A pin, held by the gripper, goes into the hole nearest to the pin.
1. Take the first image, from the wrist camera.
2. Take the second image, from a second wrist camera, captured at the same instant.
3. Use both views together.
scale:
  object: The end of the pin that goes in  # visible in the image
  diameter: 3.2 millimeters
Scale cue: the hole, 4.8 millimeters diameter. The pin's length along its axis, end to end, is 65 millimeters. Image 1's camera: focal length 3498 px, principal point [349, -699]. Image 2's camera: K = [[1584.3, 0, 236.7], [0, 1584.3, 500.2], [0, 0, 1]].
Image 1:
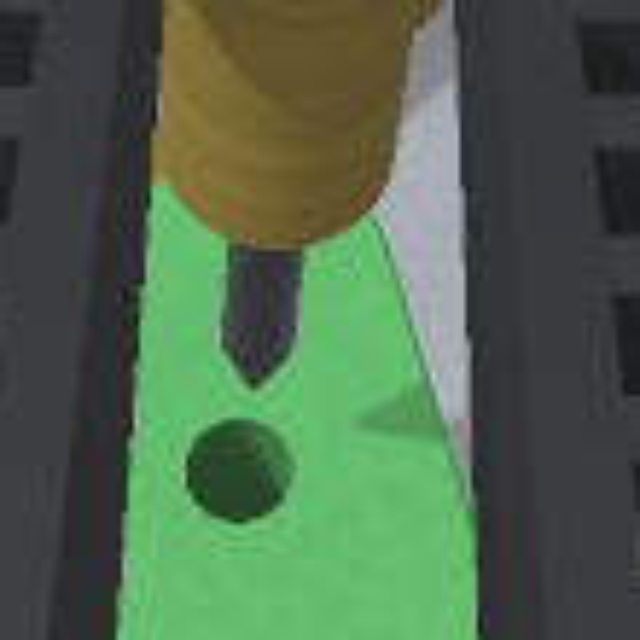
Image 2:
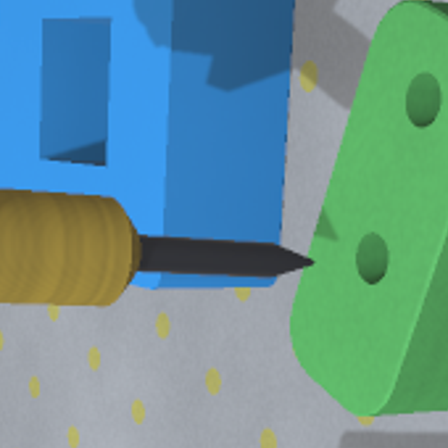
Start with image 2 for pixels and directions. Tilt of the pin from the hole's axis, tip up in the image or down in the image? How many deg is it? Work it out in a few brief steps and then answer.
Tip at [313, 262]
20 mm back along its center line: [123, 252]
If it were straight, that would be at [125, 264]
The difference has a component of 11.7 px up in the image
At about 11.95 px/mm, that's 11.7 / 11.95 = 1.0 mm
Its back end leans asin(1.0 / 20) = 3° that way, so its tip points down in the image
Answer: Down, 3 degrees
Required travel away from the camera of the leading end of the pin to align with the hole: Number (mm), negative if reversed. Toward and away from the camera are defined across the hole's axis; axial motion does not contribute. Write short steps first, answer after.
Image 2: tip at [313, 262], hole at [372, 258]
Image 1: tip at [253, 385], hole at [239, 470]
Let g be the gap along the axis, d the offset away from image 2's camera, and s the offset downward in image 2
s ≈ 0.3 mm
In image 2 it looks 5.4 mm out along the axis: 0.77 g + 0.64 d = 5.4
In image 1 it looks 0.6 mm across the axis (right is positive): 0.76 d - 0.65 s = 0.6
Solving: g = 6.1 mm, d = 1.0 mm
Answer: -1.0
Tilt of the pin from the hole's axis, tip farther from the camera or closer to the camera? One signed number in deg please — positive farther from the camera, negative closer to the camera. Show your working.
Tip at [313, 262]
20 mm back along its center line: [123, 252]
If it were straight, that would be at [125, 264]
The difference has a component of 1.7 px farther from the camera
At about 6.03 px/mm, that's 1.7 / 6.03 = 0.3 mm
Its back end leans asin(0.3 / 20) = 1° that way, so its tip points closer to the camera
Answer: -1
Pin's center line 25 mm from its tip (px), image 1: [281, 97]
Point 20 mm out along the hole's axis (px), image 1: [237, 248]
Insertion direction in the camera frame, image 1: [-0.02, 0.69, 0.73]
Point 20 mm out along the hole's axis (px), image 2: [192, 259]
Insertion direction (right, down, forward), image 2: [0.82, -0.09, 0.56]
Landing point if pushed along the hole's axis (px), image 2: [364, 262]
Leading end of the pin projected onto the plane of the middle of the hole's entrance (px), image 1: [253, 448]
